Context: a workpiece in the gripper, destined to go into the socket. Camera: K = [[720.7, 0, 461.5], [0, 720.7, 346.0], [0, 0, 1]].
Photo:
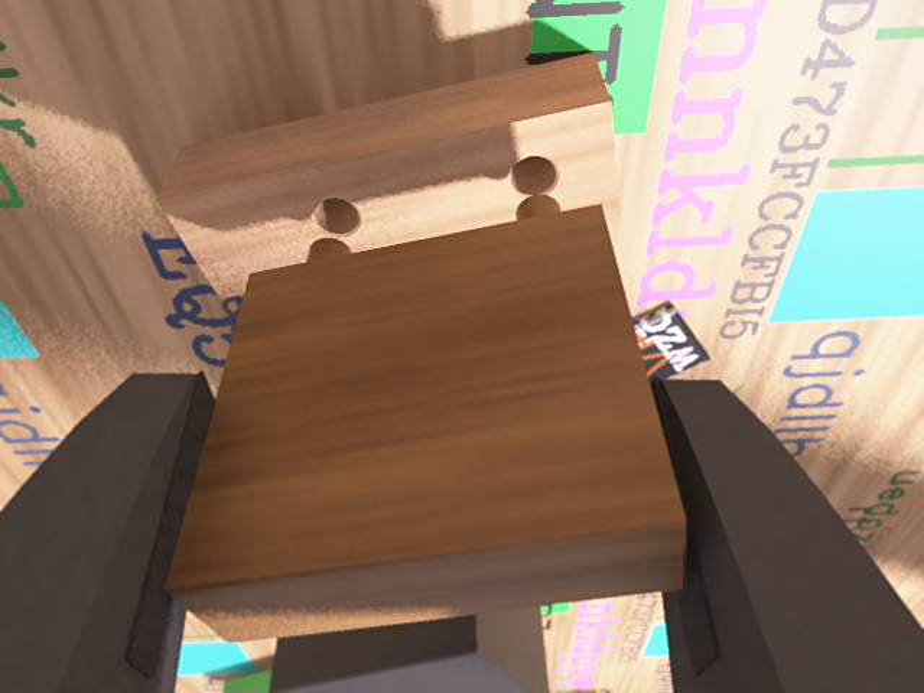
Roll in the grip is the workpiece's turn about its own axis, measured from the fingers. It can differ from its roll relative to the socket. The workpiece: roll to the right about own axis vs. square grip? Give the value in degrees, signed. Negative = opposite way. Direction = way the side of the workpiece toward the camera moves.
-15.1

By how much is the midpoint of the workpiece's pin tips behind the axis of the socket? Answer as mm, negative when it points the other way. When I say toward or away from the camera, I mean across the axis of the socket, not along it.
0.1

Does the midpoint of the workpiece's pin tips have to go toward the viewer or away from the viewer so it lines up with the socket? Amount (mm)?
0.1 mm toward
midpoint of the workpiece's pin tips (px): (432, 231)
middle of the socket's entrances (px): (432, 198)
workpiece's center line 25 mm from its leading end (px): (431, 349)
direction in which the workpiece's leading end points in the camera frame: [-0.02, -0.73, 0.69]
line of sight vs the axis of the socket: 35.0°
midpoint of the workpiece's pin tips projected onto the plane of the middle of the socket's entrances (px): (432, 198)
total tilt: 0.1°
